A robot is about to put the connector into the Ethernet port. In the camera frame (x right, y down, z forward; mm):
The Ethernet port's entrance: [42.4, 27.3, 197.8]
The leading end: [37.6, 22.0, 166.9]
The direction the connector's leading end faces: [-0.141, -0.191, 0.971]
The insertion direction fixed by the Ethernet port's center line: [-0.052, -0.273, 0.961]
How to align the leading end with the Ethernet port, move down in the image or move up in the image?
Down

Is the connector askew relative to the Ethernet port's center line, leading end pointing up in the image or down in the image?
Down

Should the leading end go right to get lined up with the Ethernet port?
Yes

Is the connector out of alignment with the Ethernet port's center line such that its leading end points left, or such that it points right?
Left
